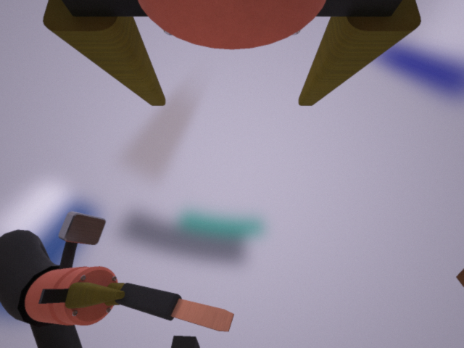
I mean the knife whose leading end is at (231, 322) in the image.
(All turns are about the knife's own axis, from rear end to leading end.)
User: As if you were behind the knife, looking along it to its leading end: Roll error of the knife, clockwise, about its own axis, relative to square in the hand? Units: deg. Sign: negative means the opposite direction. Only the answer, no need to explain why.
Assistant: -27
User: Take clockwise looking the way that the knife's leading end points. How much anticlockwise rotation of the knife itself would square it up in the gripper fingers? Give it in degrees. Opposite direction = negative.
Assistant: -27
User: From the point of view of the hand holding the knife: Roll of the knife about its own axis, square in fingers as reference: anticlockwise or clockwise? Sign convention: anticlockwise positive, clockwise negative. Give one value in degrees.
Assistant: 27
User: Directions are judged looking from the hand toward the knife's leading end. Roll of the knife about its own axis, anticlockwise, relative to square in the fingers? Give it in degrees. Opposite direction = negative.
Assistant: 27
